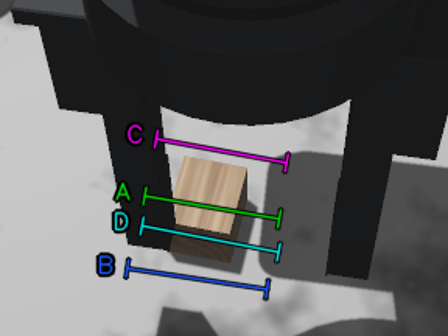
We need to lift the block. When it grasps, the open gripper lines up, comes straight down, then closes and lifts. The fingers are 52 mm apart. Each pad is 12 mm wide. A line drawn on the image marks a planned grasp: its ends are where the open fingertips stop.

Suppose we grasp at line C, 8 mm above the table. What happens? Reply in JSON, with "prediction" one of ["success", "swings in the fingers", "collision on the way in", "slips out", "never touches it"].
{"prediction": "never touches it"}
